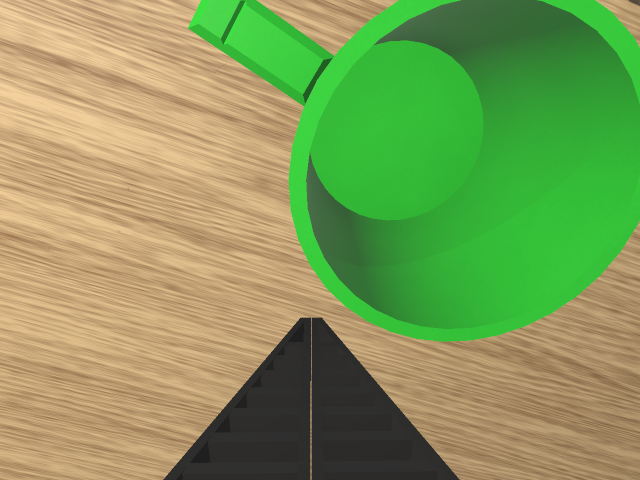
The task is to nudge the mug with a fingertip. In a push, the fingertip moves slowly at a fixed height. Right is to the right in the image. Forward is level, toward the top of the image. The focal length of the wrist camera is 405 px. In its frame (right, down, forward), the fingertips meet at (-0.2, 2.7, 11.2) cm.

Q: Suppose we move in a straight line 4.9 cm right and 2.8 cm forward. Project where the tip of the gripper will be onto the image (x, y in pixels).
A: (503, 242)

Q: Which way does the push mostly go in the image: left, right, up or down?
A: right

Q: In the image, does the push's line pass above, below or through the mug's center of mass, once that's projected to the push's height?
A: Below it

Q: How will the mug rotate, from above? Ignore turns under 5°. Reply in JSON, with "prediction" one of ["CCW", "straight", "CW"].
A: {"prediction": "CCW"}
